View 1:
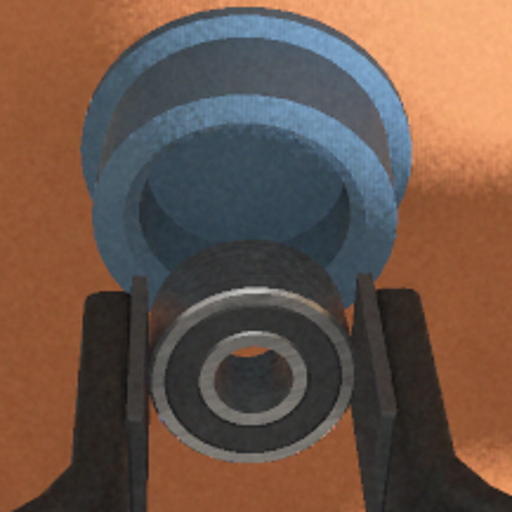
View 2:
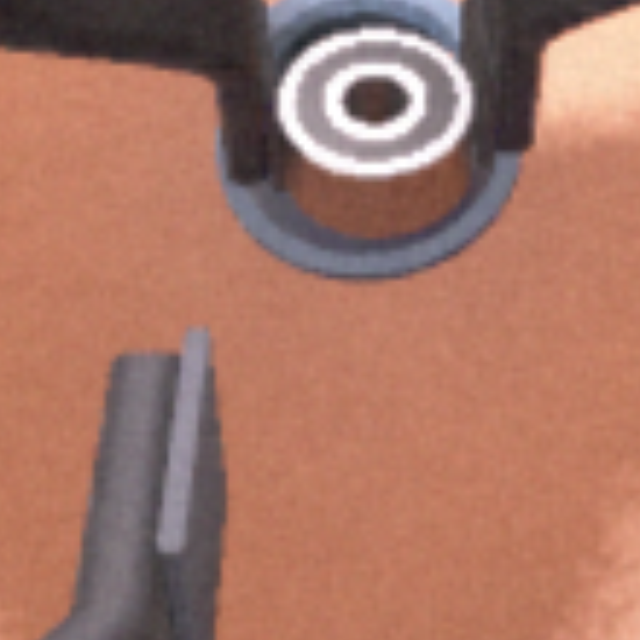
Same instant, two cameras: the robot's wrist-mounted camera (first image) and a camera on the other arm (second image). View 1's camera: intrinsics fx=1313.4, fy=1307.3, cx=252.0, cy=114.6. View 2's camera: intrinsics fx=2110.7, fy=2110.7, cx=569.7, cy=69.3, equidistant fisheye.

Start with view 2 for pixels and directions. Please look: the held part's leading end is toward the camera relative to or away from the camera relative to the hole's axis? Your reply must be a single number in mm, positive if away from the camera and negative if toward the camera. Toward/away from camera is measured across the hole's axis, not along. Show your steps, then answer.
View 2: leading end at (377, 163), hole at (360, 84)
View 1: leading end at (247, 325), hole at (244, 224)
Let g be the gap along the axis, d the offset away from view 2's camera, and s the offset to the right in view 2
s ≈ 0.5 mm
In view 2 it looks -7.0 mm out along the axis: 0.55 g + 0.84 d = -7.0
In view 1 it looks 8.4 mm out along the axis: 0.6 g - 0.8 d + 0.01 s = 8.4
Solving: g = 1.5 mm, d = -9.3 mm
Answer: -9.3
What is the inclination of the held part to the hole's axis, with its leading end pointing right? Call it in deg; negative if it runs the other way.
-4
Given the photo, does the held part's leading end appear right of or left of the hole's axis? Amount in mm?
Right, 0.5 mm
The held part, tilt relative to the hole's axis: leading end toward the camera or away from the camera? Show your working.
If it were straight, the held part would be seen about 31° from end-on
It's seen about 41° from end-on
Its tail end leans 41 - 31 = 10° away from the camera, so its leading end points toward the camera
Answer: Toward
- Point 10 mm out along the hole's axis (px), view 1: (242, 305)
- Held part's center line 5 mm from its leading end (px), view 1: (251, 358)
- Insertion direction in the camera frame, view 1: [0.01, -0.53, 0.85]
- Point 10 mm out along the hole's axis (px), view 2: (351, 20)
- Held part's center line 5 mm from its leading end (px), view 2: (376, 124)
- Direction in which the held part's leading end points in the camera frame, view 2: [-0.04, 0.69, 0.73]
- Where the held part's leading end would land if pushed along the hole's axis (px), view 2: (379, 172)
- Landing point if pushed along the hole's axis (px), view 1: (247, 312)
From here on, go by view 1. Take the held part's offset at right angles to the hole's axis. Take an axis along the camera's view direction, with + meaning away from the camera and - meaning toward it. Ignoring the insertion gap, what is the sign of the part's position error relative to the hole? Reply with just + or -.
+
